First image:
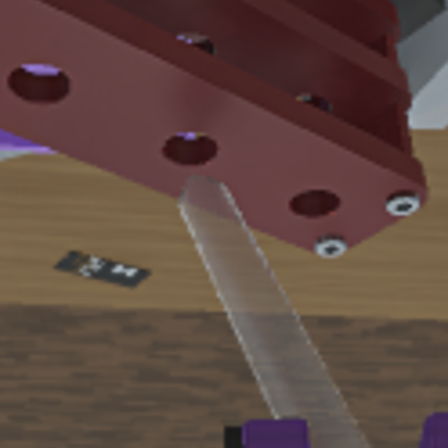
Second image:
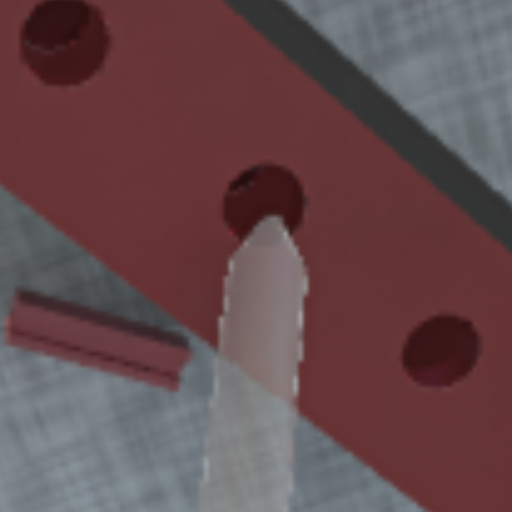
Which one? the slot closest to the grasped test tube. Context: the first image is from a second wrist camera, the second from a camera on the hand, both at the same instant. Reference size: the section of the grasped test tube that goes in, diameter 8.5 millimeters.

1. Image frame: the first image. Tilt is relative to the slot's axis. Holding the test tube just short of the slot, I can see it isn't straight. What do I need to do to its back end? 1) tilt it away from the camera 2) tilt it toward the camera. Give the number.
1
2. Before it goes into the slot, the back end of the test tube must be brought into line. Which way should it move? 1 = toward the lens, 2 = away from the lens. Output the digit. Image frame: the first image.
2
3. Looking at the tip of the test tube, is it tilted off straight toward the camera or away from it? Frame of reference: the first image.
Away
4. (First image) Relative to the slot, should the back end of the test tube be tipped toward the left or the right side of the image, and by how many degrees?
Toward the left side, 13 degrees
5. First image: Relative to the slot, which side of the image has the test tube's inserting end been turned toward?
Left
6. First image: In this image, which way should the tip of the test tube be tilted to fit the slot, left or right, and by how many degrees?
Right, 13 degrees
